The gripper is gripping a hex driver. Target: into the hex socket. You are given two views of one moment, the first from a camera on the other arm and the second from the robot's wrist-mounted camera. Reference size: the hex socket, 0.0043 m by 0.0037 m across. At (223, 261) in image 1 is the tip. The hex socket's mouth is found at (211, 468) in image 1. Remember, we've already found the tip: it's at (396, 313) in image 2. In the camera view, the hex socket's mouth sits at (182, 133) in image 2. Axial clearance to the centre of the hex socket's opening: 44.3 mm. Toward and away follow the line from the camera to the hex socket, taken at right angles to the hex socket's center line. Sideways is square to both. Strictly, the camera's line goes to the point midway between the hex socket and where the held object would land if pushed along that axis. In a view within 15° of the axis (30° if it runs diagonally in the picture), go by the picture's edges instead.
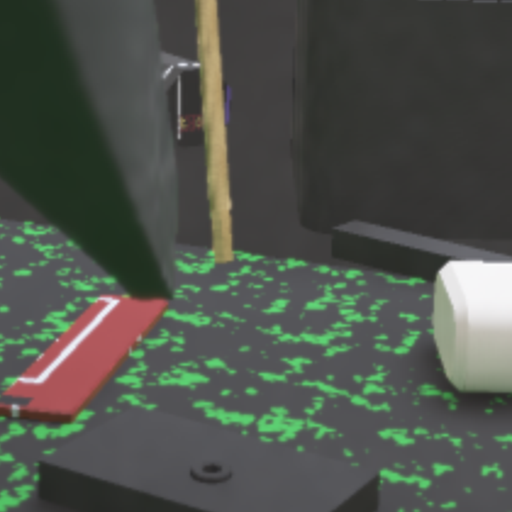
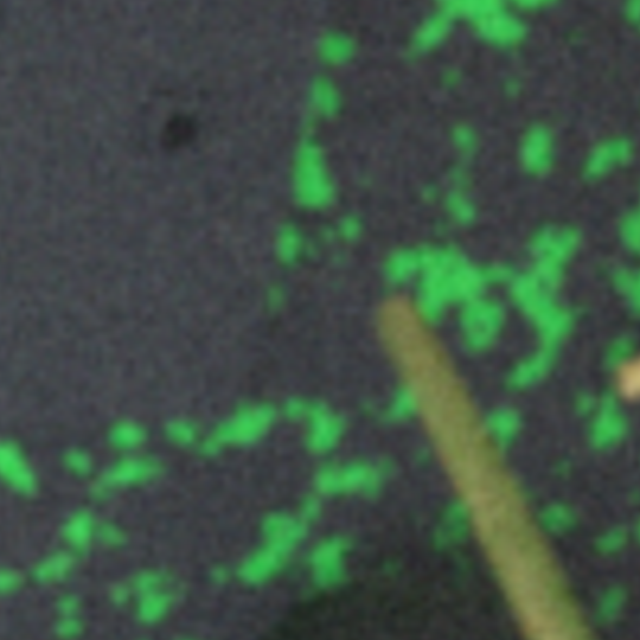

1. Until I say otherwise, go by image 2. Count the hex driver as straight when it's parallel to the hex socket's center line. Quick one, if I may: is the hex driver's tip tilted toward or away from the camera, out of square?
Toward
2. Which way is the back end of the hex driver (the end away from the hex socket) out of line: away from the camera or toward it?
Away from the camera
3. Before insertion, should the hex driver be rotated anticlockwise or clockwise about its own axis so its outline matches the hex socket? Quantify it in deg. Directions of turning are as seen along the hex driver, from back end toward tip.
Unclear from this view: probably between 24° clockwise and 14° anticlockwise. I'd look again from closer, or from another side.
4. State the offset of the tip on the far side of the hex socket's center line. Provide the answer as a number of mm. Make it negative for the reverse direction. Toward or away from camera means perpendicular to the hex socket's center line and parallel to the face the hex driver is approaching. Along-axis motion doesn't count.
-0.3
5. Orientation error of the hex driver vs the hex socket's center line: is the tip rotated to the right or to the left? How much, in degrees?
Right, 10°
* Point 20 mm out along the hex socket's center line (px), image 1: (213, 375)
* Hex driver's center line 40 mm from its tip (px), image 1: (208, 48)
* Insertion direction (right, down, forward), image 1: [-0.06, 0.95, 0.30]
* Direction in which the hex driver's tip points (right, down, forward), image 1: [0.05, 0.98, 0.17]
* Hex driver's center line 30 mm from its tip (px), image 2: (523, 563)
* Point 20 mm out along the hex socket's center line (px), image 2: (259, 217)
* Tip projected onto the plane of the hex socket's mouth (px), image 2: (202, 109)
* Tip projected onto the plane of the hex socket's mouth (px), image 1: (217, 474)
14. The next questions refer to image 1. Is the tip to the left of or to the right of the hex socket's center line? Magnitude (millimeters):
Right, 1.3 mm
